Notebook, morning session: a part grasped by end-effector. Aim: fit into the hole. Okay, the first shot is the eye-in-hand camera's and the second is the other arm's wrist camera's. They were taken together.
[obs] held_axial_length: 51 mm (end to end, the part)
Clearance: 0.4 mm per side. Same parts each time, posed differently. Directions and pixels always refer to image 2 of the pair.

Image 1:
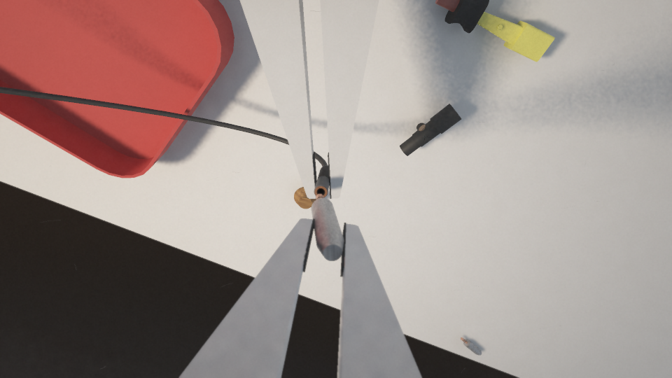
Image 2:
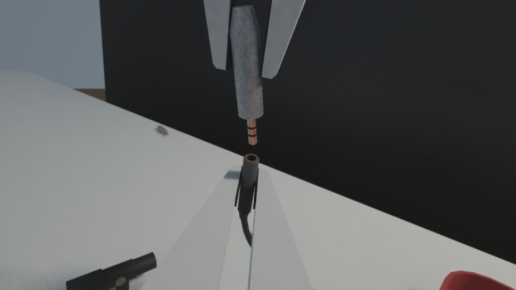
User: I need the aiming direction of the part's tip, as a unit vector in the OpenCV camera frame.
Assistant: [0.05, 0.83, 0.55]

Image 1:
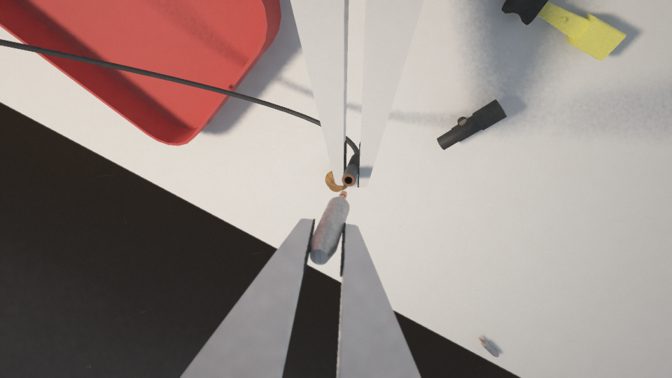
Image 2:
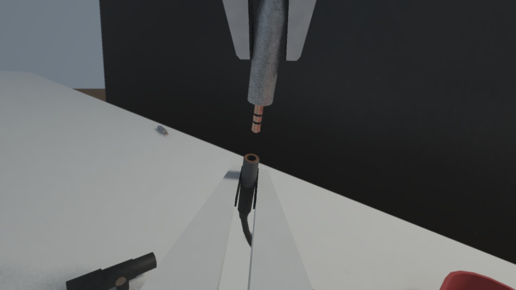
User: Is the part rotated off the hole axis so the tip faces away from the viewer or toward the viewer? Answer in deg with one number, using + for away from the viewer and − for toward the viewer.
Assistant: 0
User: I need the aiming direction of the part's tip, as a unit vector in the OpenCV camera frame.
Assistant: [-0.13, 0.83, 0.55]

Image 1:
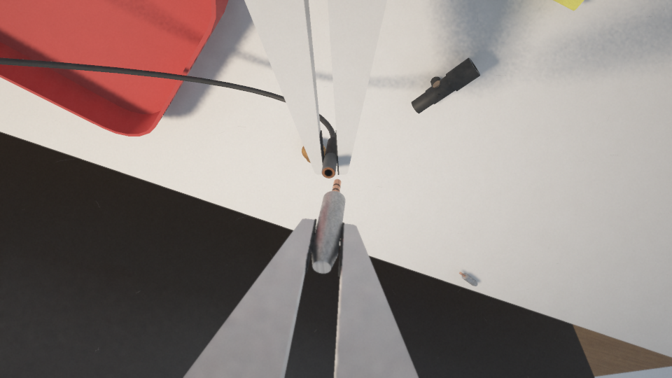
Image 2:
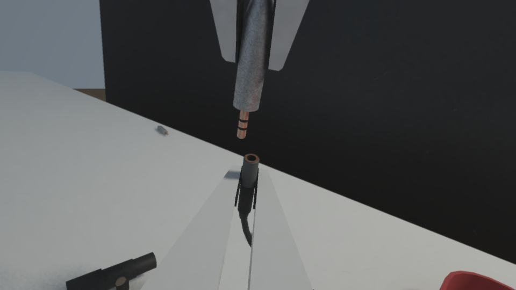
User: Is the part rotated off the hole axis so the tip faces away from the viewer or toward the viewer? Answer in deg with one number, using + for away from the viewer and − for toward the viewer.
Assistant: -1
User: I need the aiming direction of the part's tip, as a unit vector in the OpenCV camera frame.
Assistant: [-0.17, 0.83, 0.53]

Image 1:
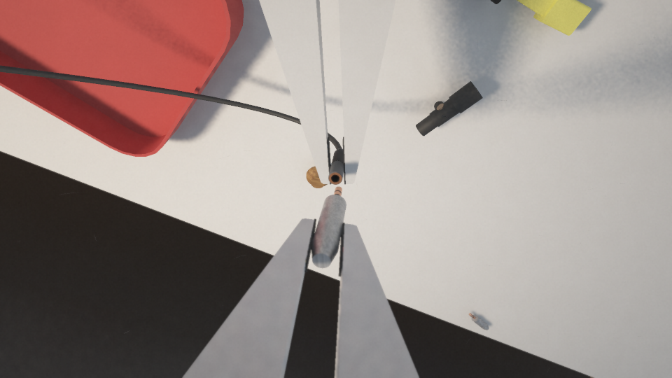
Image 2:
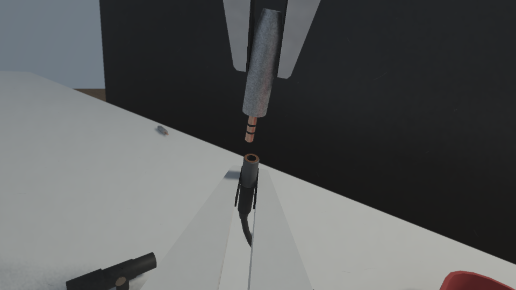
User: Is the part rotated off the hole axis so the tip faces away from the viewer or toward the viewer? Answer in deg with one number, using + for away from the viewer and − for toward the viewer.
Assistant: -2
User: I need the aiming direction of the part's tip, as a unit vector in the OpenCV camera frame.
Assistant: [-0.17, 0.84, 0.52]

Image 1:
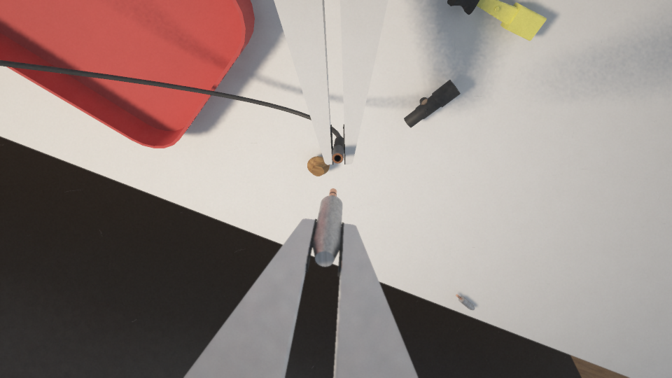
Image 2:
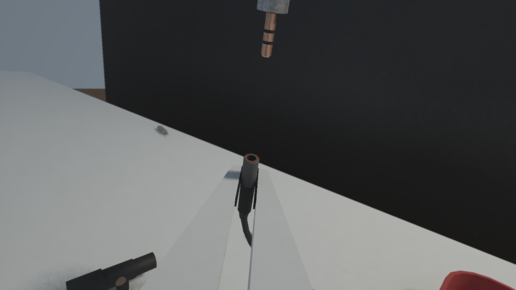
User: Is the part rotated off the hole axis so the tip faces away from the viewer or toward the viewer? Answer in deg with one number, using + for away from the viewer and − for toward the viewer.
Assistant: 0
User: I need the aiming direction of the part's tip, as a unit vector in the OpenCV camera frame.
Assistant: [-0.13, 0.83, 0.55]

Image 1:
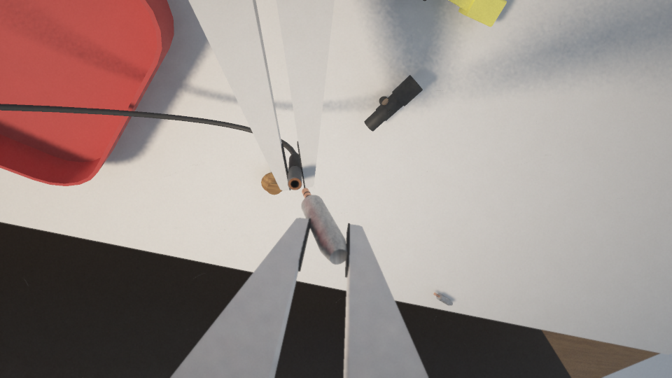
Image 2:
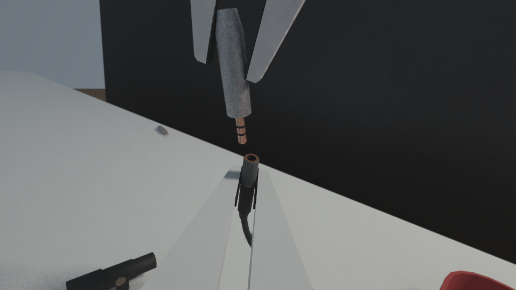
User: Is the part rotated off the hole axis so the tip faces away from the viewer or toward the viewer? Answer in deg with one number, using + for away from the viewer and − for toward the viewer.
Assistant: -2
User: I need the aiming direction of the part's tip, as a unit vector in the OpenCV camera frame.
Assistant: [0.07, 0.85, 0.52]
